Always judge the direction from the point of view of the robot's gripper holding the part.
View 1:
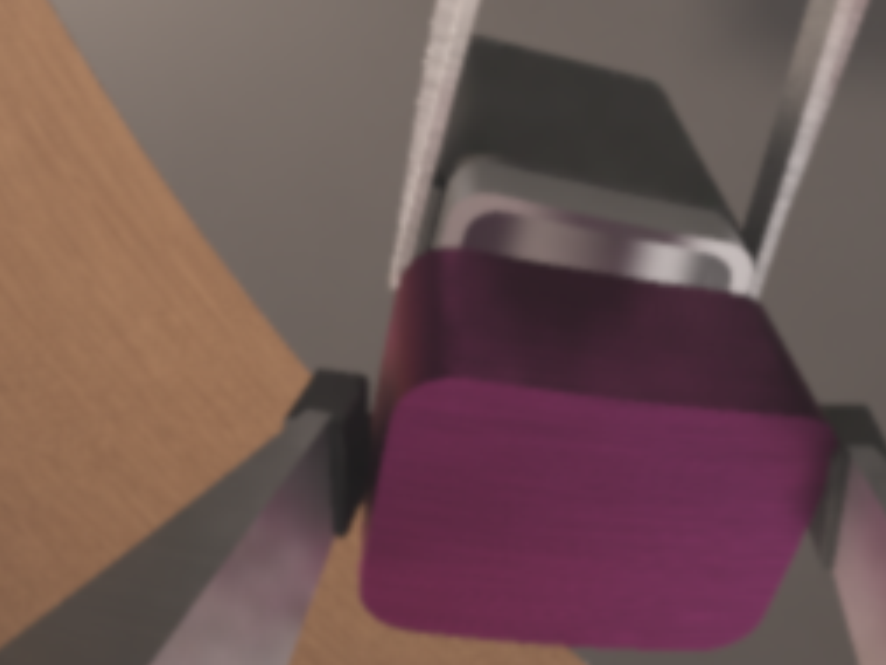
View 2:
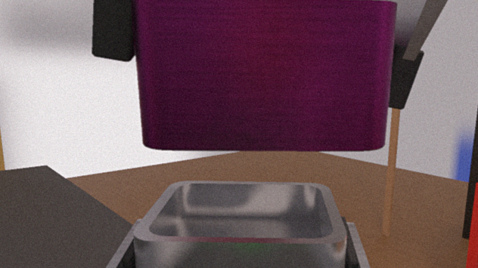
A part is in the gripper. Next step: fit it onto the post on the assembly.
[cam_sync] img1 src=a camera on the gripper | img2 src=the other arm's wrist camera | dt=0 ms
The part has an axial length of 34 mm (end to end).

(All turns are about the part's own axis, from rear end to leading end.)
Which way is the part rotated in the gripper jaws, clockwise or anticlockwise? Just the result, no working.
Clockwise

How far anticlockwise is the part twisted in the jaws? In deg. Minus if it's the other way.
-12
